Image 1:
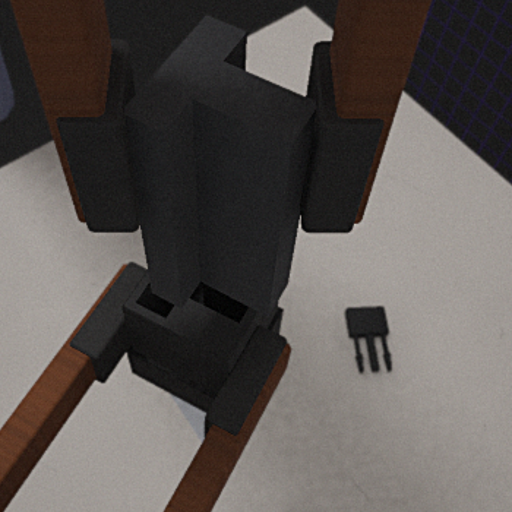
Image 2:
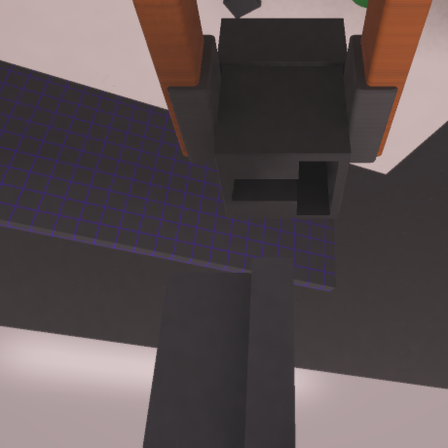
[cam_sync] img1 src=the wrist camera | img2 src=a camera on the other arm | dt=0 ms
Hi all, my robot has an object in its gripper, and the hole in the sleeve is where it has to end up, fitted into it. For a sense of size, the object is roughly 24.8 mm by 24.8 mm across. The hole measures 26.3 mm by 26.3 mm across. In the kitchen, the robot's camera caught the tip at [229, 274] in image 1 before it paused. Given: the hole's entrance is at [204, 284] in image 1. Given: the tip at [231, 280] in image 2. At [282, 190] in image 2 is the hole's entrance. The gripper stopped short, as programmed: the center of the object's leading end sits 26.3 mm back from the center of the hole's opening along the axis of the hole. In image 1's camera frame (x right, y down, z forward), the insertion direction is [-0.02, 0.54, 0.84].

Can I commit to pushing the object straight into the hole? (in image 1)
No. Move the object 5.9 mm left and 11.3 mm away from the camera. Then slide it straight in.
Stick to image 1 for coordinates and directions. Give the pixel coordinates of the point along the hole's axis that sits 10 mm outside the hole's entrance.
[204, 266]
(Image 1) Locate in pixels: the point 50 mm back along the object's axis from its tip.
[233, 129]
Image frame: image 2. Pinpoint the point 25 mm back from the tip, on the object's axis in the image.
[222, 416]
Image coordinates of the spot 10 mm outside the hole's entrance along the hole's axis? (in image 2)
[282, 225]
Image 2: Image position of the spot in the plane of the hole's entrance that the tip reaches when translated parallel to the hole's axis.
[238, 175]
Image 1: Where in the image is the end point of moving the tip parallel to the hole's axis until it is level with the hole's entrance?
[228, 324]
